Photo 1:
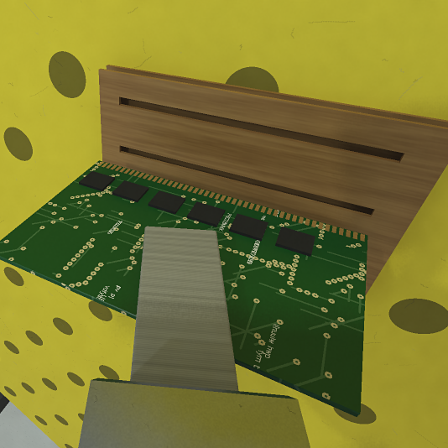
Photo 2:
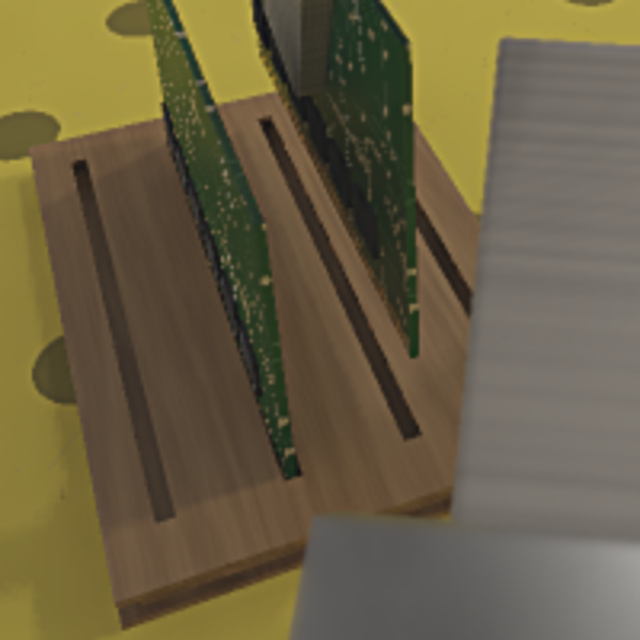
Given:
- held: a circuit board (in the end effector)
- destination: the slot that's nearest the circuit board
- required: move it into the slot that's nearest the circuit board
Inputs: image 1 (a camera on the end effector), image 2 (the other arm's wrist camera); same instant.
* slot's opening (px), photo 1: (230, 177)
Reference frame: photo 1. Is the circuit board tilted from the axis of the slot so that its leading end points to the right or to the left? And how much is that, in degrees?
1° right
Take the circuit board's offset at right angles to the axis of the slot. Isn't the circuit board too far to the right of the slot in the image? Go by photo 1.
No
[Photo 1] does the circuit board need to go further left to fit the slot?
no
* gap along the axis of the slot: 0.0167 m
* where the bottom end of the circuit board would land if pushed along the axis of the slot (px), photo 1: (228, 173)
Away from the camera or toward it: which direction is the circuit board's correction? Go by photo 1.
Away from the camera.
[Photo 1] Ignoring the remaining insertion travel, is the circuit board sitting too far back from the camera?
No.
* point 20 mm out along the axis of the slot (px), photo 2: (320, 176)
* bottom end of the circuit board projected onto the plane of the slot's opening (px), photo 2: (332, 246)
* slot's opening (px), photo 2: (327, 252)
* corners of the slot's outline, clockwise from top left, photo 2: (257, 120), (271, 117), (420, 431), (402, 437)
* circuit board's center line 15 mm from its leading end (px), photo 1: (201, 216)
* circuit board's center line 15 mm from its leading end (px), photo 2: (321, 122)
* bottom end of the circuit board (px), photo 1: (215, 194)
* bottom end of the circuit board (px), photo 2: (326, 183)
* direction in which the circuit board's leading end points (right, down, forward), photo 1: [0.47, -0.55, 0.69]
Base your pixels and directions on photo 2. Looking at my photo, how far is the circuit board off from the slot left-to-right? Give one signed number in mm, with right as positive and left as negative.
+1.1 mm
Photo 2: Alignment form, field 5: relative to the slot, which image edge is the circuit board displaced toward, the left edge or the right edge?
Right edge
